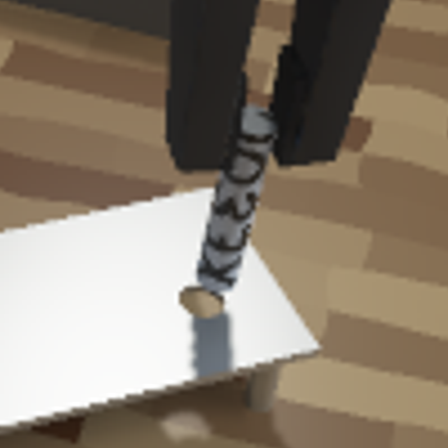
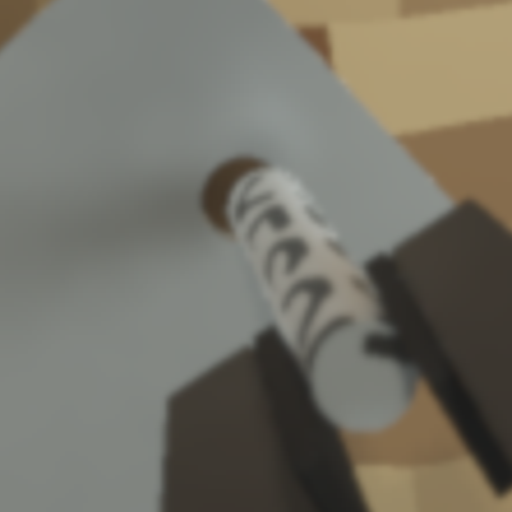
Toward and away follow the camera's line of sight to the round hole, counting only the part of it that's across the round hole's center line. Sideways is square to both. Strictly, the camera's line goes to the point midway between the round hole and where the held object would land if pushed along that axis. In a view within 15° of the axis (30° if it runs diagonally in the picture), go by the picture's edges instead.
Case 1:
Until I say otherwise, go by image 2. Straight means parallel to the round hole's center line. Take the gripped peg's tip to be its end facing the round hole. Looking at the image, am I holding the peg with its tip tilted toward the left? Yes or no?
Yes
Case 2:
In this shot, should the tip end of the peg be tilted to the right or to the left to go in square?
It should be tilted to the right.
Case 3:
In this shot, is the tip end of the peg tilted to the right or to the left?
It's tilted to the left.
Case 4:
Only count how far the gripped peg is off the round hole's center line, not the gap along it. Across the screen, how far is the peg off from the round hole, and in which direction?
1.7 mm to the right
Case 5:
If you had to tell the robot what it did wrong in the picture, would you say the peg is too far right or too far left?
I'd say it's too far right.
